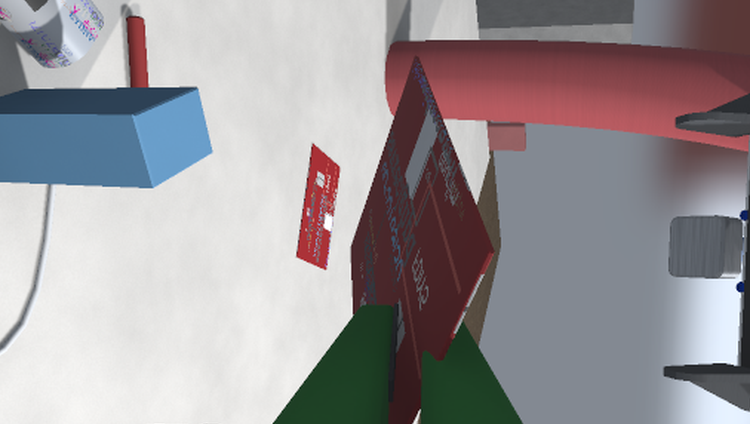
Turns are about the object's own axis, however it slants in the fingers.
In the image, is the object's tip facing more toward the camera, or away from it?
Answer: Away

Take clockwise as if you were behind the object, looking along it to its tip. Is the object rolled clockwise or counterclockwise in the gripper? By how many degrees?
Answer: Clockwise, 18.1°
